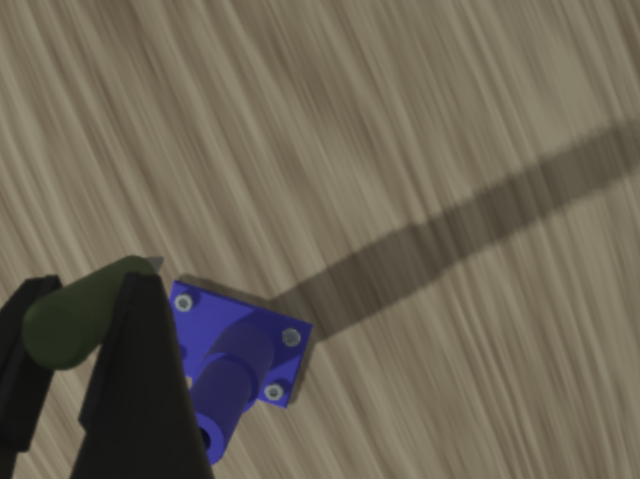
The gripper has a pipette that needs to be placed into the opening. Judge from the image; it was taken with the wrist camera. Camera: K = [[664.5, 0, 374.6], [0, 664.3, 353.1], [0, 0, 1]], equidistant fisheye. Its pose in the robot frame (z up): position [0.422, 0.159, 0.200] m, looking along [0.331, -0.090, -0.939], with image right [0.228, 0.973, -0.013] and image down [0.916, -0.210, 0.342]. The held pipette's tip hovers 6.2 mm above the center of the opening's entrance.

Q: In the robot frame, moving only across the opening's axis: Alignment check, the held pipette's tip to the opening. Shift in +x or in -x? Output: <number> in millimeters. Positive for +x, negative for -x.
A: 44
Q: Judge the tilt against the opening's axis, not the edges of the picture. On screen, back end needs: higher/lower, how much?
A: Lower, 6.5°
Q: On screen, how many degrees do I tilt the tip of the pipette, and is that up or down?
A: 6.5°, up
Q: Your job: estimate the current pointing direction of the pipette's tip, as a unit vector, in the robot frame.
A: [0.06, -0.22, -0.97]
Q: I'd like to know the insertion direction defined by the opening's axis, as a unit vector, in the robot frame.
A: [0.00, 0.00, -1.00]
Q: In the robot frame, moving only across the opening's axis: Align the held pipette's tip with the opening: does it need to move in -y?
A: Yes
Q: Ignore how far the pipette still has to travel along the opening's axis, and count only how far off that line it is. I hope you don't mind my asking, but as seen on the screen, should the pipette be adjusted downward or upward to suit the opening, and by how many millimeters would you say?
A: Downward, 45 mm
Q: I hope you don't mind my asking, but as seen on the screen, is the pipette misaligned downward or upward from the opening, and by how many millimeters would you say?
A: Upward, 45 mm
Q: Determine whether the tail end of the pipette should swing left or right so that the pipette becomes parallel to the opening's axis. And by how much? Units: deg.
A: Left, 11.3°
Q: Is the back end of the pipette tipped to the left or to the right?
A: right
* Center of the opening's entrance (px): [194, 440]
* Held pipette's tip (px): [161, 259]
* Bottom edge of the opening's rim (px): [196, 455]
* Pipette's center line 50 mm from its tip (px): [112, 293]
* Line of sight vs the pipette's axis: 9.2°
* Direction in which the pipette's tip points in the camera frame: [-0.18, -0.23, 0.96]
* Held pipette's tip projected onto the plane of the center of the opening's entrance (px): [170, 253]
